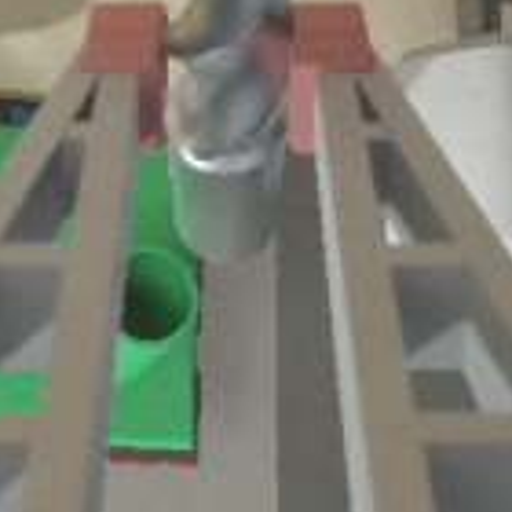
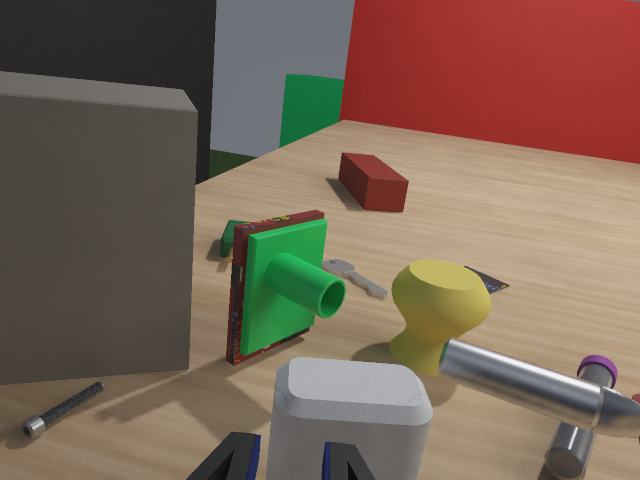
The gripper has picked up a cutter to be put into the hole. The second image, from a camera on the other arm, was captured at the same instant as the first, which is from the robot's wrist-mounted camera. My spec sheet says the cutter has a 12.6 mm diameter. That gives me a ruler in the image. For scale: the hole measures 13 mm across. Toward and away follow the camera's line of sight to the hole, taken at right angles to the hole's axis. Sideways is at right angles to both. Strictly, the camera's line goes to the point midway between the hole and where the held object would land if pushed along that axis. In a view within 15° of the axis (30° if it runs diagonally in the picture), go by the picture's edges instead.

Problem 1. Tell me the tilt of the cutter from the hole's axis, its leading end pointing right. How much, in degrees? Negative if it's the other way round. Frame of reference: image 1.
15
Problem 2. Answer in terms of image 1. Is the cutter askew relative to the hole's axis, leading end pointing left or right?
Right
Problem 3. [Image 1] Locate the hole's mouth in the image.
[148, 296]
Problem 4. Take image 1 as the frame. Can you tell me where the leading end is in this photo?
[226, 216]
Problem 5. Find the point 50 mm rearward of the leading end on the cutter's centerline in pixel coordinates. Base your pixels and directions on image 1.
[226, 85]
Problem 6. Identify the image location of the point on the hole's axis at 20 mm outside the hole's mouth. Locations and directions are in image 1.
[180, 263]
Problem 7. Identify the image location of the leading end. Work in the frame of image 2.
[442, 355]
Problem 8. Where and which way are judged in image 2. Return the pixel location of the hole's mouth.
[332, 299]
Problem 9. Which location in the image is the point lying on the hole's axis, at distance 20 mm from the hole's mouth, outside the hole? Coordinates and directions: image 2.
[377, 322]
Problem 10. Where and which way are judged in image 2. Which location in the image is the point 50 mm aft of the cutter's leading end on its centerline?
[631, 420]
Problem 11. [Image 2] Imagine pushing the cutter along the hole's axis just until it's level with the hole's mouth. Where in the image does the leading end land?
[332, 299]
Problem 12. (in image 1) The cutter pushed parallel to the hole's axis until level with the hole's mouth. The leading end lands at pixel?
[148, 295]
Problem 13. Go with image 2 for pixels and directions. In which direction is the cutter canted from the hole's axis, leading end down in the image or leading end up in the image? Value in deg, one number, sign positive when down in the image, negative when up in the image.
9
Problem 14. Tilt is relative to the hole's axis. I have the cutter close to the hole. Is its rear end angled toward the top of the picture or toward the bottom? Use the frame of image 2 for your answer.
Top
